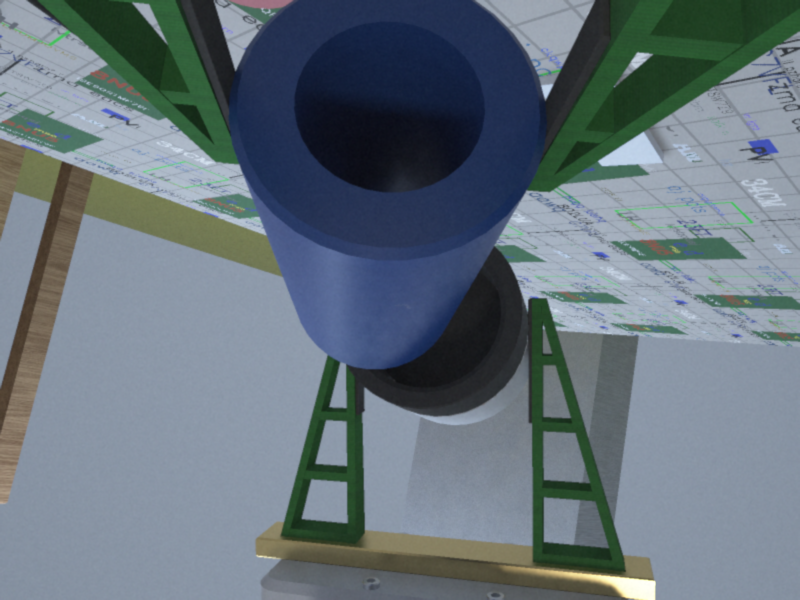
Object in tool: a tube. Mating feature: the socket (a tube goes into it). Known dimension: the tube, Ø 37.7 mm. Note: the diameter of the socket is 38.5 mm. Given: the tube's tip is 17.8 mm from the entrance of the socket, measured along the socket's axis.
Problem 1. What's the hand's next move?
Swing the tube's tail end 18° to the left, pivoting on its tip. Move the tube 7.9 mm to the right and 1.4 mm toward the bottom of the picture. Then slide it straight in.
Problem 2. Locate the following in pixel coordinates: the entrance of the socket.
[424, 311]
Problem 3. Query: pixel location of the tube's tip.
[374, 289]
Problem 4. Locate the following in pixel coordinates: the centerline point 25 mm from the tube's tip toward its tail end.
[377, 256]
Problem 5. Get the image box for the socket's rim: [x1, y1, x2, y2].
[353, 241, 499, 386]
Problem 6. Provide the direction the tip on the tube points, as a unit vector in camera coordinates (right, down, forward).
[-0.06, 0.25, 0.97]
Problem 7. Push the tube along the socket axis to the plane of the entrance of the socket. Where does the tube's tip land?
[395, 308]
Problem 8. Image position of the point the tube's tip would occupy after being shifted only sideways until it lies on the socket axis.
[407, 292]
